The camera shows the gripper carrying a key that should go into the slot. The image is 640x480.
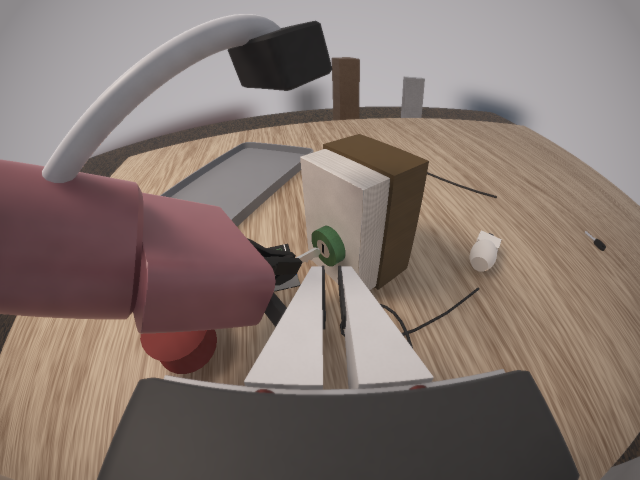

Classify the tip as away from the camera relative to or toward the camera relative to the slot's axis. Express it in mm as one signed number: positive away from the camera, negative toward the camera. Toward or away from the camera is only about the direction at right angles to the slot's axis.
0.0
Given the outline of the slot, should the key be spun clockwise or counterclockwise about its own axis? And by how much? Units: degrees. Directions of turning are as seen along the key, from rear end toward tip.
Unclear from this view: probably between 28 deg clockwise and 11 deg counterclockwise. I'd look again from closer, or from another side.
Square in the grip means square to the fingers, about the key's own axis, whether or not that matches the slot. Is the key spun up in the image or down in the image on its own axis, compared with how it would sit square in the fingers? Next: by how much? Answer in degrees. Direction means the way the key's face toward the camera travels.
Can't tell exactly from this view: somewhere between 10 deg up and 29 deg down. A closer look or another angle would help.
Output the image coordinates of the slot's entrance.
(323, 248)
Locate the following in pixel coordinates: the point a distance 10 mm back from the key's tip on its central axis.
(308, 256)
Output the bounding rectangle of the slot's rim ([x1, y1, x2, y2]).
[321, 243, 324, 254]
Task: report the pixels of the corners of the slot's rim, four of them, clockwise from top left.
(321, 243), (323, 245), (324, 254), (322, 252)
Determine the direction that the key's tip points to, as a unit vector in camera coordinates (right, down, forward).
[0.79, -0.42, 0.44]
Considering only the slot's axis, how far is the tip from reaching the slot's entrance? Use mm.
3.1 mm
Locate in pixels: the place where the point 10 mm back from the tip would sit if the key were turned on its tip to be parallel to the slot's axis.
(308, 256)
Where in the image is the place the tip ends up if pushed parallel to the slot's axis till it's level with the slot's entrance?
(323, 248)
